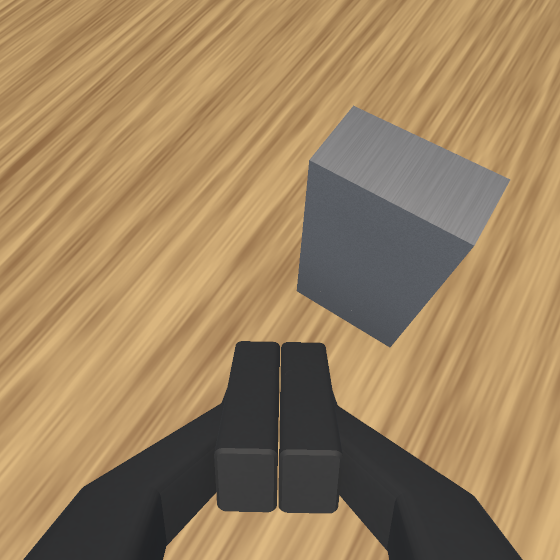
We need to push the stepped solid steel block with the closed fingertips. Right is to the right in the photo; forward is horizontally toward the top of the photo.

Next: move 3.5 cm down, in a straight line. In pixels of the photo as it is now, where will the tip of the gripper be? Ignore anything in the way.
[279, 396]

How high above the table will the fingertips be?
2.7 cm

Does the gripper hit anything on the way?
No
